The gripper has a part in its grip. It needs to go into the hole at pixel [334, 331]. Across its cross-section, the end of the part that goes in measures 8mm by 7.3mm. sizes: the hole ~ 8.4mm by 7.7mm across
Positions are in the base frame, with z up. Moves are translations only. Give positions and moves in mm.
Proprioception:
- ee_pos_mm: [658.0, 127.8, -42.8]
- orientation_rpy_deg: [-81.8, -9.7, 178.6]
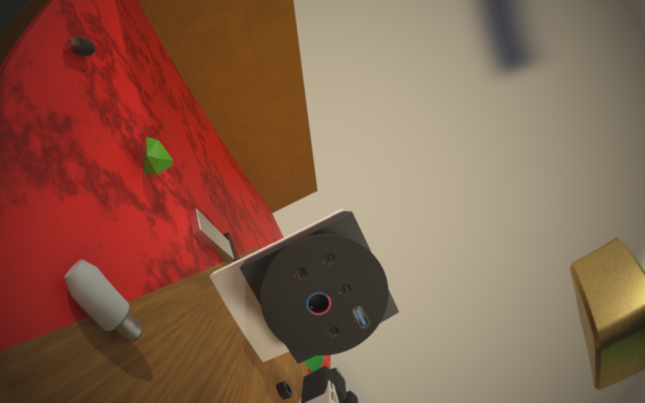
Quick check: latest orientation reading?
[-81.8, -9.7, 178.6]
